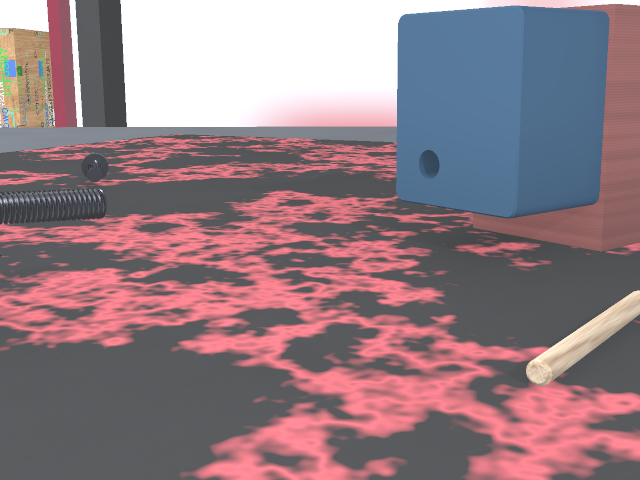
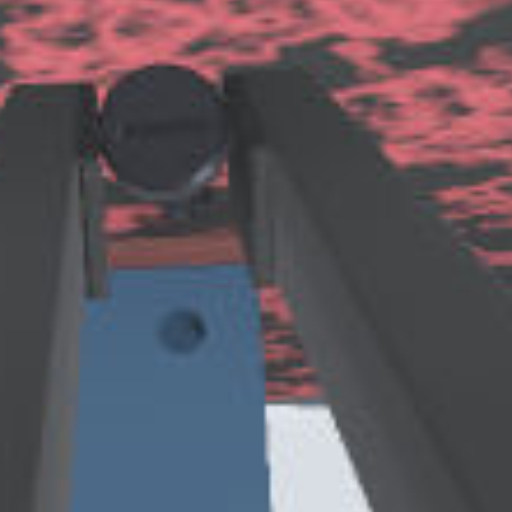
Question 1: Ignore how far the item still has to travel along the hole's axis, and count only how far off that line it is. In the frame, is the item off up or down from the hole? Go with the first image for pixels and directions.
down
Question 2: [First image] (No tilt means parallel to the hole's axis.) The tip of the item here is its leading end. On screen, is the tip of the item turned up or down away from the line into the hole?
down
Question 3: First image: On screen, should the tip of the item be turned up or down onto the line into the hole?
up
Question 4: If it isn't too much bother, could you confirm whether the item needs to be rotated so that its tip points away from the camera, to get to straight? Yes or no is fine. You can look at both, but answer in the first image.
No
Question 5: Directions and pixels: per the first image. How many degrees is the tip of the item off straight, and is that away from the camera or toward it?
3°, away from the camera
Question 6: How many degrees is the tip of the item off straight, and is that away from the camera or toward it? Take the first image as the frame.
3°, away from the camera
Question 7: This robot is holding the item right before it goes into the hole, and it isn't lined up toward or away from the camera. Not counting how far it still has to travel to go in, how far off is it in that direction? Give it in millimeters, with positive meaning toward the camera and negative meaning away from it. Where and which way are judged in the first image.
-1.7 mm
